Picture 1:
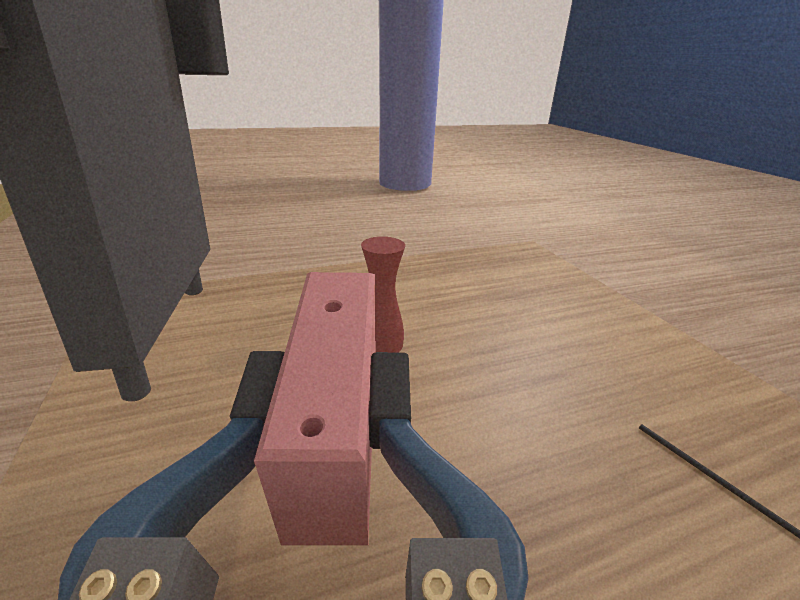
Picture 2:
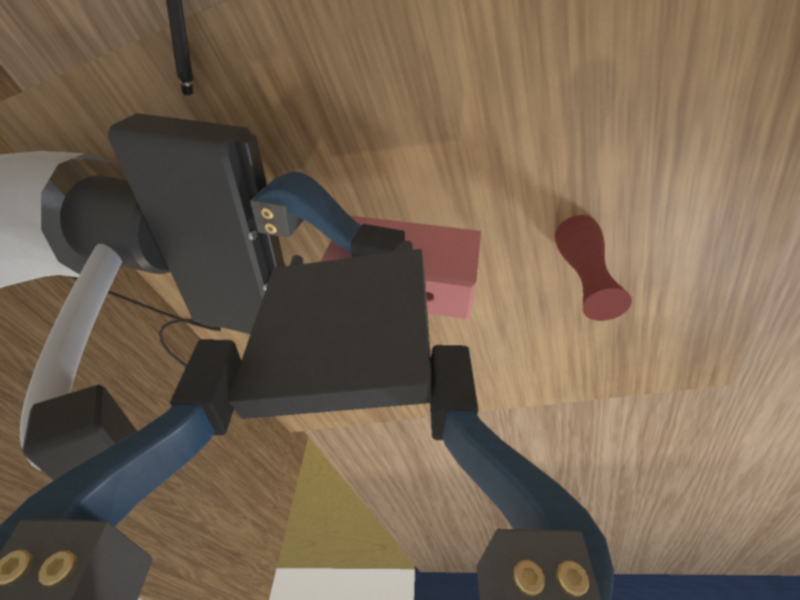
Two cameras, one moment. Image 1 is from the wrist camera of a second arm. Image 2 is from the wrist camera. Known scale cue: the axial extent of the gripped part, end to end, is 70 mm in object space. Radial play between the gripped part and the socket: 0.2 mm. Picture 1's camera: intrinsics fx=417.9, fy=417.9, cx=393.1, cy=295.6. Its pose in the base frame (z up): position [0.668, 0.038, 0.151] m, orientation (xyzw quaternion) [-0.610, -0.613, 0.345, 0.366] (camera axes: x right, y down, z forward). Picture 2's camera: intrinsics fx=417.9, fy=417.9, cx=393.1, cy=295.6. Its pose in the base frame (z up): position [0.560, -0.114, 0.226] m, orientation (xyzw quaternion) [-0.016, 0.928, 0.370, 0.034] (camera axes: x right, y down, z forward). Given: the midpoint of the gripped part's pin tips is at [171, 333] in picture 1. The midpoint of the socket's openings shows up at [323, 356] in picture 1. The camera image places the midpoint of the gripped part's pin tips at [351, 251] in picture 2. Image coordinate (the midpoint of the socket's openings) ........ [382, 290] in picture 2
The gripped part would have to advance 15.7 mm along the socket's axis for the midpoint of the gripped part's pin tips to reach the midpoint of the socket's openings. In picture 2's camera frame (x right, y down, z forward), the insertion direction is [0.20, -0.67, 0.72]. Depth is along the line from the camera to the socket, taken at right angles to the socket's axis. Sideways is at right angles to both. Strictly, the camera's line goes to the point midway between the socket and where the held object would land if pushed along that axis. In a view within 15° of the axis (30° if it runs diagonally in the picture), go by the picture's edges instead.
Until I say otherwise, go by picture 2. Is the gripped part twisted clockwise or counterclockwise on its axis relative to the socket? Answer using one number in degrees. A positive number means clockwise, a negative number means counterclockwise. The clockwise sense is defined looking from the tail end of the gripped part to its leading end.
-10
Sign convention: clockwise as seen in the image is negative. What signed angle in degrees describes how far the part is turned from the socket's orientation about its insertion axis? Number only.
10
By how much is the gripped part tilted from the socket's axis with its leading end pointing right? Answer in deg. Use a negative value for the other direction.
-10
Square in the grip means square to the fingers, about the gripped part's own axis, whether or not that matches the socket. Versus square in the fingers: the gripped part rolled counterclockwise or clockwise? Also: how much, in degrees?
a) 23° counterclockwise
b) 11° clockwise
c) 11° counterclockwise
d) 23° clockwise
c
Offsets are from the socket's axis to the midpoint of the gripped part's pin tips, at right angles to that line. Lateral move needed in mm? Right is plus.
18.5 mm
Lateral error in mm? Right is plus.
-18.5 mm
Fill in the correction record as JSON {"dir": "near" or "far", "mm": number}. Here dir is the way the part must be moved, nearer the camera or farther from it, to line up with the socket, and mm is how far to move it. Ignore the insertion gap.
{"dir": "far", "mm": 28.9}
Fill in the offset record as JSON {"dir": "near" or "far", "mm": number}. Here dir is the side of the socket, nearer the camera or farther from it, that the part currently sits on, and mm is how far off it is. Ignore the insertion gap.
{"dir": "near", "mm": 28.9}
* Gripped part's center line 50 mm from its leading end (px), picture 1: [112, 96]
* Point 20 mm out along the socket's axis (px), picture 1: [317, 298]
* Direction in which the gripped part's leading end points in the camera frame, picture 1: [-0.02, 0.90, 0.44]
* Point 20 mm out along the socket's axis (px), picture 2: [372, 319]
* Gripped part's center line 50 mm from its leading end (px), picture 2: [337, 348]
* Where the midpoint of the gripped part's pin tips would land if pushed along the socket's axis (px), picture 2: [361, 230]
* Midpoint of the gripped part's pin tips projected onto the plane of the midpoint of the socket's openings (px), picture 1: [189, 379]
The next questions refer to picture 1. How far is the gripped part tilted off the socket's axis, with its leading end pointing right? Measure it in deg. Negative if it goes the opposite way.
-4
